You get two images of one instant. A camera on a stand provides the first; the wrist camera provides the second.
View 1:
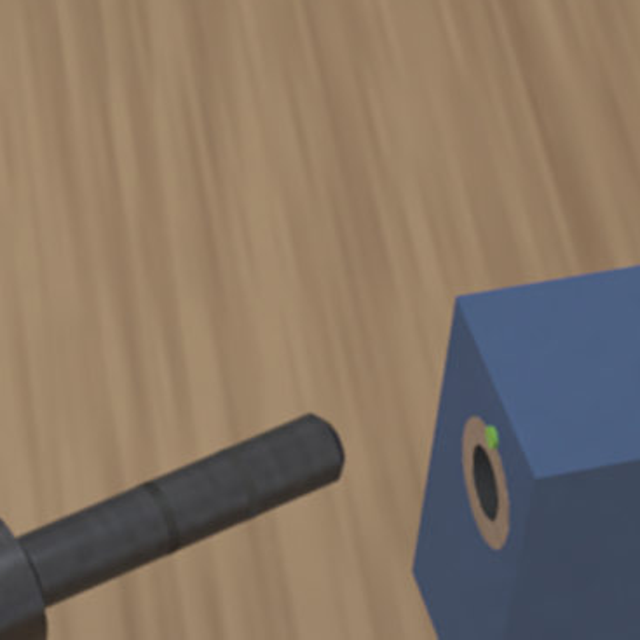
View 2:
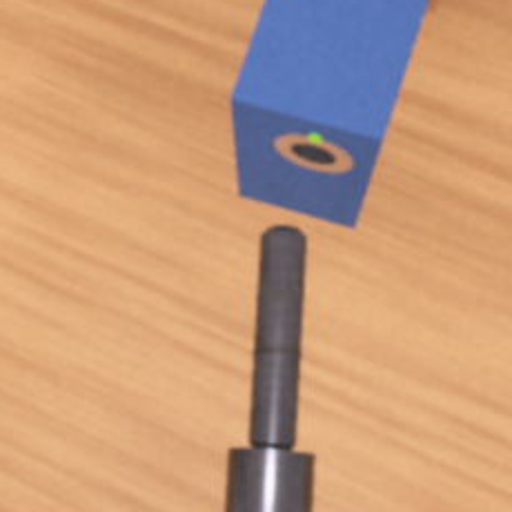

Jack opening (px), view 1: (485, 482)
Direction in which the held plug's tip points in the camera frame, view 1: [0.85, -0.33, 0.41]
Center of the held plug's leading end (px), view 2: (284, 229)
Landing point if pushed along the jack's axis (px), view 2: (318, 127)
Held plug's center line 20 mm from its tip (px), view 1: (124, 532)
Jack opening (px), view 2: (313, 154)
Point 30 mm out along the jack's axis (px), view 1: (158, 544)

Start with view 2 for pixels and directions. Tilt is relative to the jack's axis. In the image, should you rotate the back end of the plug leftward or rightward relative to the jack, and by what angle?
Leftward, 15°

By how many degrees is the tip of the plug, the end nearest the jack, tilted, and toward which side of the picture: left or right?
15° to the left
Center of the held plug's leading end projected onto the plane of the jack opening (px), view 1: (499, 413)
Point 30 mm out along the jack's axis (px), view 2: (249, 344)
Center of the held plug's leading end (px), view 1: (331, 443)

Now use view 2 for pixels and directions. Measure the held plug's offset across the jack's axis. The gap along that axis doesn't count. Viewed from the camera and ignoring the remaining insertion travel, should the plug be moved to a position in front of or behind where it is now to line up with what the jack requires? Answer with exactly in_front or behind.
behind

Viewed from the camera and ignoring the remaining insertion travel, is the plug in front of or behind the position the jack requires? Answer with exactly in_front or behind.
in_front
